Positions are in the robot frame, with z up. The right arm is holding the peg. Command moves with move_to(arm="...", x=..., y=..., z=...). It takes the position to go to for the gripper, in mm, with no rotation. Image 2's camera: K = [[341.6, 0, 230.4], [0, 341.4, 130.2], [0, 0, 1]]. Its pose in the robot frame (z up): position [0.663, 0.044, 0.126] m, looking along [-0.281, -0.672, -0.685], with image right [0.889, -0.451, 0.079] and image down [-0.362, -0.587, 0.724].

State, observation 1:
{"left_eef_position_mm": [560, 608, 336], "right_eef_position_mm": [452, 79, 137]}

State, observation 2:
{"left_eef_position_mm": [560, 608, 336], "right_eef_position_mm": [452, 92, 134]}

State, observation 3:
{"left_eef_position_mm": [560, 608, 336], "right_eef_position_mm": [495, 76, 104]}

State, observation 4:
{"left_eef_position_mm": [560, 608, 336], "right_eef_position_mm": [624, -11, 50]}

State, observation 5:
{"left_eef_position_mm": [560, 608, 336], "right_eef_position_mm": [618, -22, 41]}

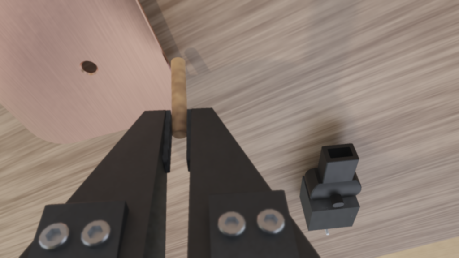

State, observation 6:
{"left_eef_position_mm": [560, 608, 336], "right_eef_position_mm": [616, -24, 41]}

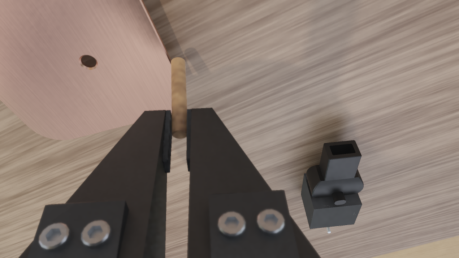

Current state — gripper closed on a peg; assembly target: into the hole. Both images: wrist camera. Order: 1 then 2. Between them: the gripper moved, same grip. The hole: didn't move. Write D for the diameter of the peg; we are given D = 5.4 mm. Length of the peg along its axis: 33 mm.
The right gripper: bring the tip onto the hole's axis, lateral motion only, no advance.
move_to(arm="right", x=587, y=-8, z=41)
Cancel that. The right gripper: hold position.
move_to(arm="right", x=616, y=-24, z=41)
